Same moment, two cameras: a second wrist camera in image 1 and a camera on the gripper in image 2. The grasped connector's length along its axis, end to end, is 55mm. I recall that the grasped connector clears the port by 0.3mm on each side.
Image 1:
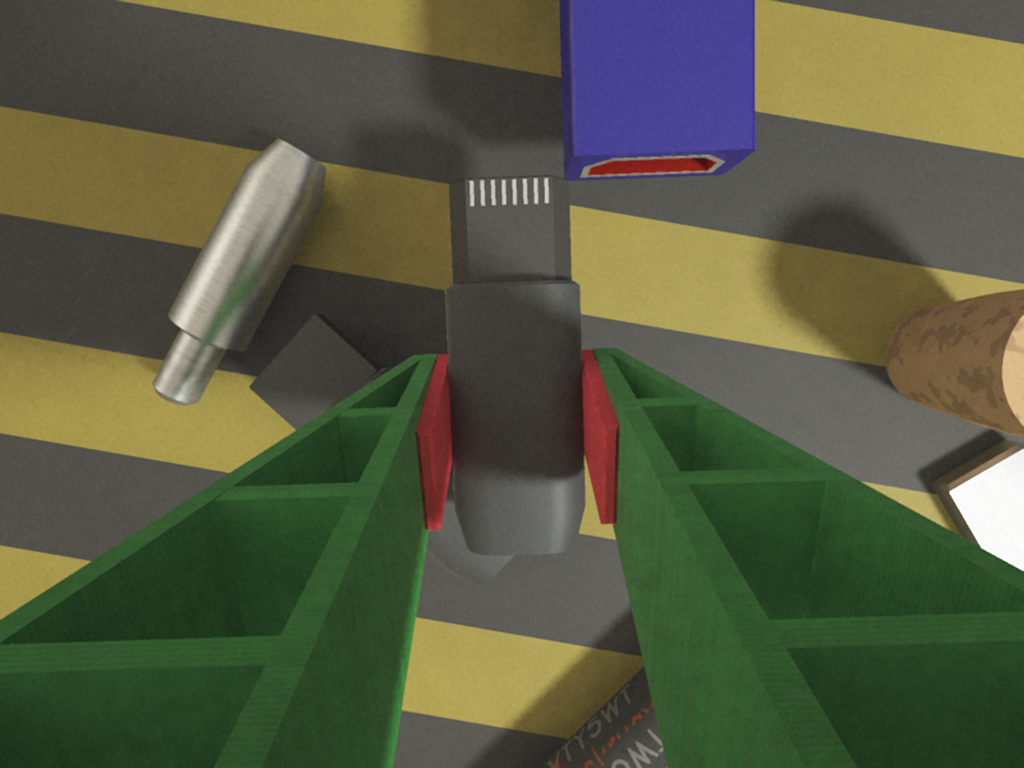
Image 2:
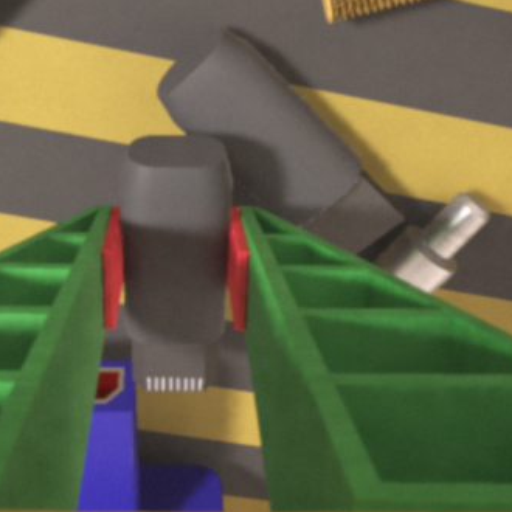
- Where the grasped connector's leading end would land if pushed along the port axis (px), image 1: (508, 173)
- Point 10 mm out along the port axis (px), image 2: (72, 350)
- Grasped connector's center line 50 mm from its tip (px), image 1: (520, 509)
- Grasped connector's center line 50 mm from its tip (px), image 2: (176, 176)
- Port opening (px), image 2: (75, 385)
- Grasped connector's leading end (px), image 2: (174, 378)
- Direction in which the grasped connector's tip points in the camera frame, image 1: [-0.03, -1.00, -0.09]

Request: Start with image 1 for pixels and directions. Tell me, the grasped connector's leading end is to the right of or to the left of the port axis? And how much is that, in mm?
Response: Left, 21 mm

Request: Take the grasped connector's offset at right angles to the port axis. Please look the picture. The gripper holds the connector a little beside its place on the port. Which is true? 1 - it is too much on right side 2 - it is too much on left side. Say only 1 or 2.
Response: 2
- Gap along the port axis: 1 mm
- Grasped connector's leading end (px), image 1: (508, 182)
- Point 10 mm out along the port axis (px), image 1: (653, 235)
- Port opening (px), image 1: (652, 166)
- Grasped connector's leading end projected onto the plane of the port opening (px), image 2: (174, 382)

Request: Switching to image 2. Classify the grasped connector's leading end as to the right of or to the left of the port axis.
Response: Right

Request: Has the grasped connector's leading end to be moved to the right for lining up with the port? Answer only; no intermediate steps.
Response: No
